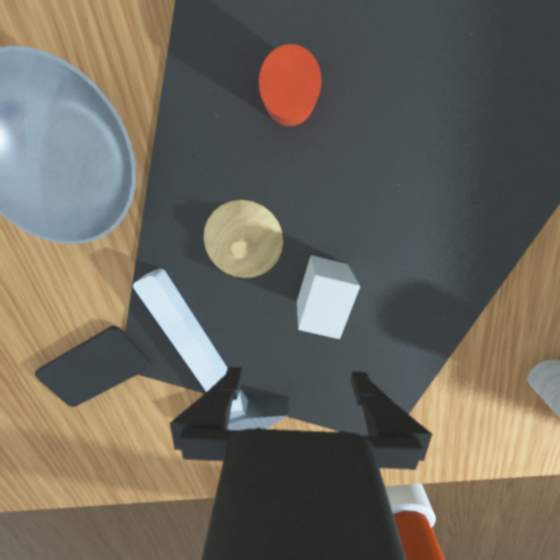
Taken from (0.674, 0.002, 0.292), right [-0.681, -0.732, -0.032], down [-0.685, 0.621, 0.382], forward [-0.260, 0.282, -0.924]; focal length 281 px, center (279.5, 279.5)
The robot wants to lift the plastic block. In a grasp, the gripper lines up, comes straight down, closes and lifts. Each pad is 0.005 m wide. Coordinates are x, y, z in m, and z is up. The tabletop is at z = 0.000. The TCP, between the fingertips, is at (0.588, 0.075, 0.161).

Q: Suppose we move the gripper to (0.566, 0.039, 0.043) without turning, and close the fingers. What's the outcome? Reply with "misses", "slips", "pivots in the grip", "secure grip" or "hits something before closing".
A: secure grip

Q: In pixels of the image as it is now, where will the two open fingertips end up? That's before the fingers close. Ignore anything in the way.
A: (303, 281) and (369, 283)

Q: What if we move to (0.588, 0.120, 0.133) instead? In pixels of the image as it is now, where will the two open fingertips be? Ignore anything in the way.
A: (205, 377) and (292, 381)

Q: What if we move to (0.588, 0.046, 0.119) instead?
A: (281, 308) and (372, 311)
